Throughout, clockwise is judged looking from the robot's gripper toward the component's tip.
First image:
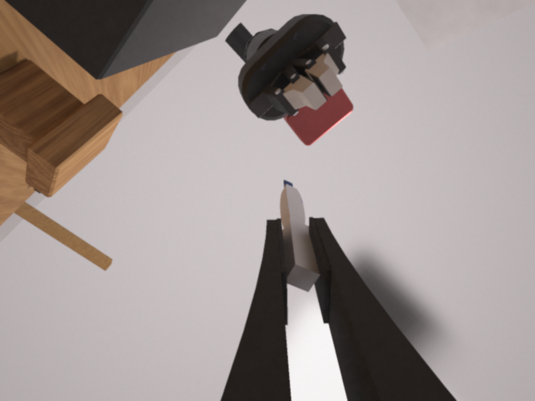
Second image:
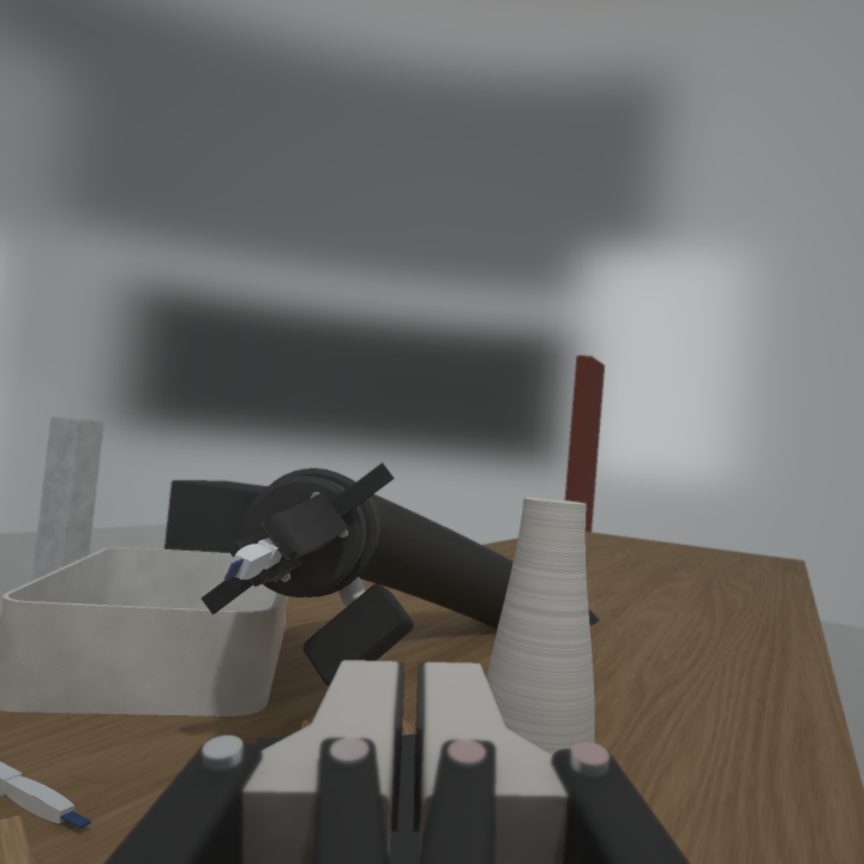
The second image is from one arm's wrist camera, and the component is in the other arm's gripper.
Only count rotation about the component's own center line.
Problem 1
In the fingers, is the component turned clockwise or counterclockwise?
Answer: Clockwise
